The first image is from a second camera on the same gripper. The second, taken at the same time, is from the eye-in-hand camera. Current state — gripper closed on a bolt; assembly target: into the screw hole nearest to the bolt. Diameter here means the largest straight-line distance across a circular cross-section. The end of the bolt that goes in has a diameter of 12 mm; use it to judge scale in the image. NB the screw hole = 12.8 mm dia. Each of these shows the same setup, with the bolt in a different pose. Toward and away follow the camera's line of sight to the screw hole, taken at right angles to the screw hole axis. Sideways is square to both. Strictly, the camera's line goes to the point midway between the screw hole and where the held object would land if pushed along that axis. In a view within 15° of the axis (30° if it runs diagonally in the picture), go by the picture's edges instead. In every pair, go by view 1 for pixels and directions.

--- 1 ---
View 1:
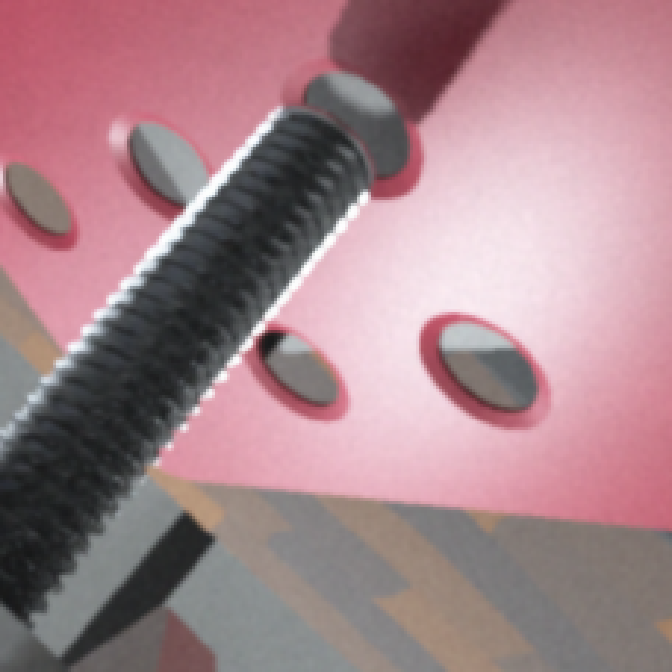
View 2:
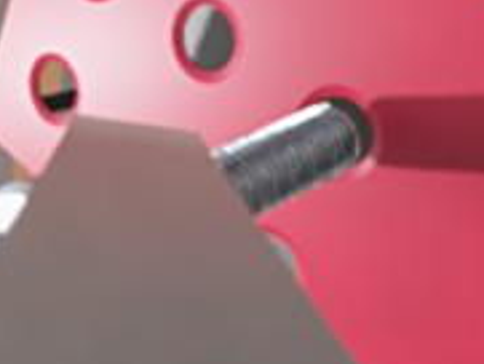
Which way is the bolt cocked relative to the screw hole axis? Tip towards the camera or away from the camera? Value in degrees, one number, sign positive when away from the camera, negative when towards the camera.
-3
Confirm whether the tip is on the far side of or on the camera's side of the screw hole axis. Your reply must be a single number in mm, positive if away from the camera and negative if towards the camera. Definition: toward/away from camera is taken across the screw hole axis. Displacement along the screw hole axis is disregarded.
-1.9
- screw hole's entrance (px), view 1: [350, 131]

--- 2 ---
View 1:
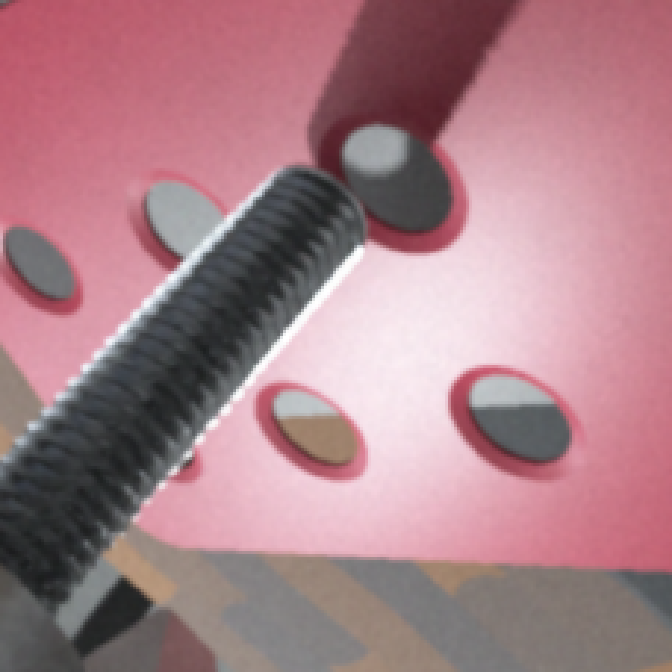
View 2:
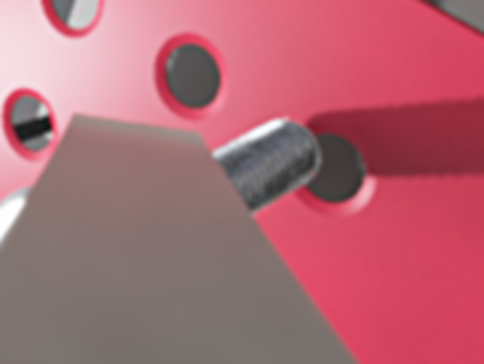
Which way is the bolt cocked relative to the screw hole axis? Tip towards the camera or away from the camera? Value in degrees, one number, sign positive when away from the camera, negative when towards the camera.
0
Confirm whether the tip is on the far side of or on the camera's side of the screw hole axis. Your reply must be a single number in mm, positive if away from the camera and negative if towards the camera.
5.2
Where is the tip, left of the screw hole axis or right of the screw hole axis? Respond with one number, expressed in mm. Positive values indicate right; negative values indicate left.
-3.4
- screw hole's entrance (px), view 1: [391, 185]

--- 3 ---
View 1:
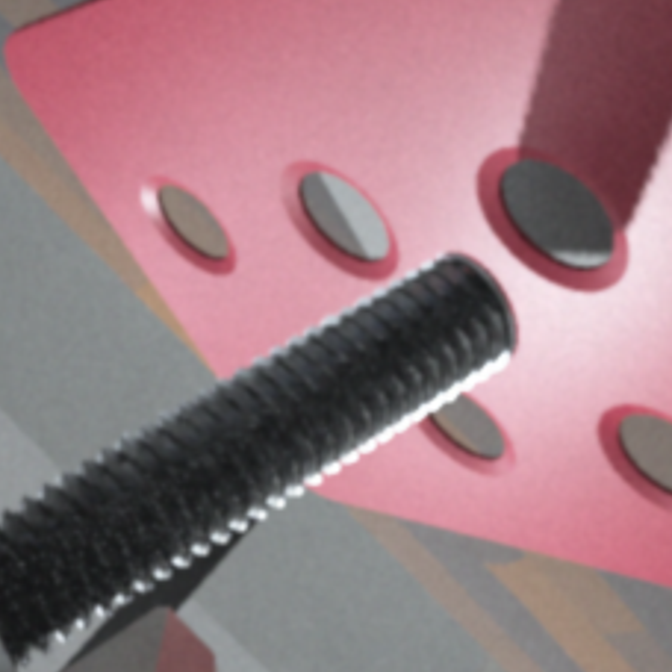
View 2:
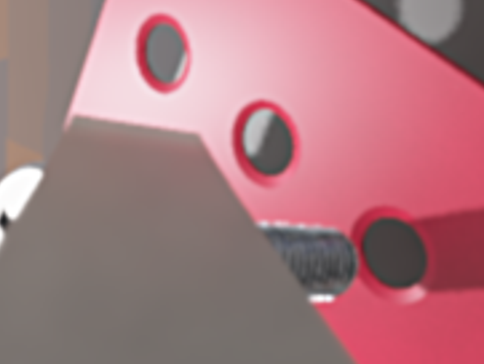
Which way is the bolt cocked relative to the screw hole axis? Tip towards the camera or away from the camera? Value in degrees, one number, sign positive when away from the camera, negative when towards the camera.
1
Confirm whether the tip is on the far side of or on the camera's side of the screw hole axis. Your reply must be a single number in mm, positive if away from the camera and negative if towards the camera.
6.1
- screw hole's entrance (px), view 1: [550, 221]

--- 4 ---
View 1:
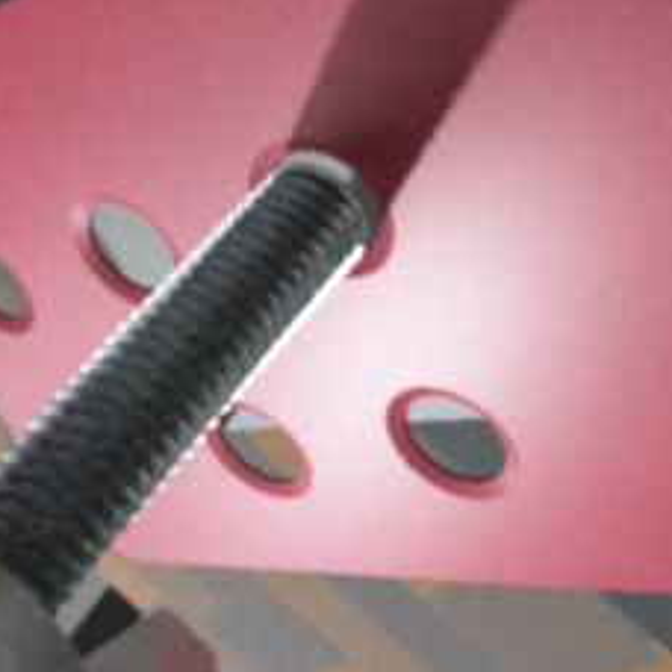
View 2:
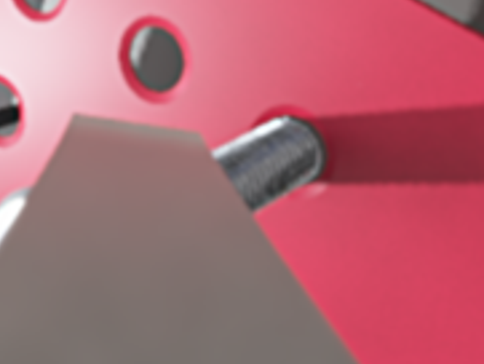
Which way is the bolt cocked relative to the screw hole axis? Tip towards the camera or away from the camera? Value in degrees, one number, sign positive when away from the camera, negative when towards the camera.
0
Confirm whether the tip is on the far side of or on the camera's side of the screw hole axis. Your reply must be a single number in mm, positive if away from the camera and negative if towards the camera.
0.0
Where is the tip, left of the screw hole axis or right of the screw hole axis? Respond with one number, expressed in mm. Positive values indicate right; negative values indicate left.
0.0
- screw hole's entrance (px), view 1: [320, 210]

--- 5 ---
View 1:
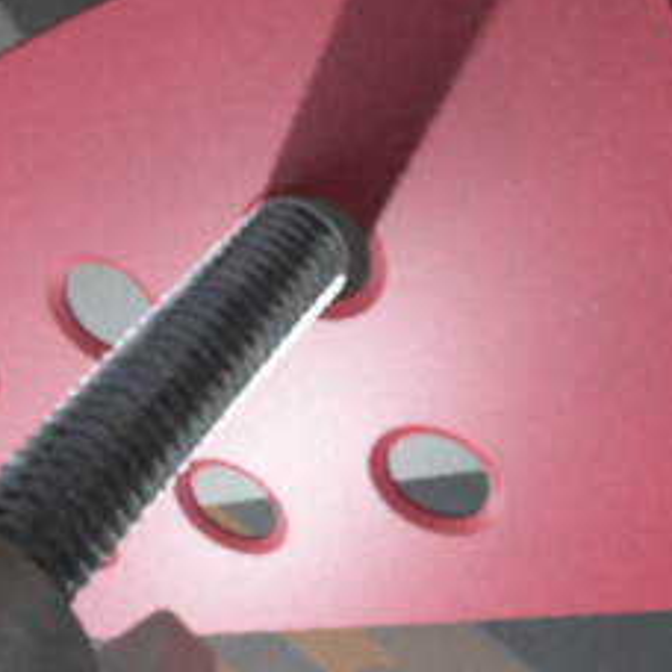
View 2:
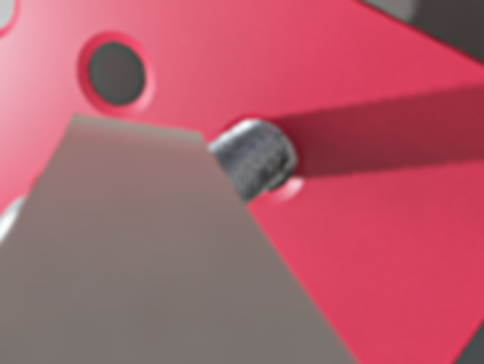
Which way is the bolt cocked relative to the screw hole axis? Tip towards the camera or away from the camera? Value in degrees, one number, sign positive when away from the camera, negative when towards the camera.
-2
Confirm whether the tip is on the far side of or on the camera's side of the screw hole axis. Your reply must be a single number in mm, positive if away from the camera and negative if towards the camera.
-0.5
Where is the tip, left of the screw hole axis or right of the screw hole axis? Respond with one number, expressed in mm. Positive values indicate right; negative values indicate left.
-1.6
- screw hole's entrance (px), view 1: [311, 253]
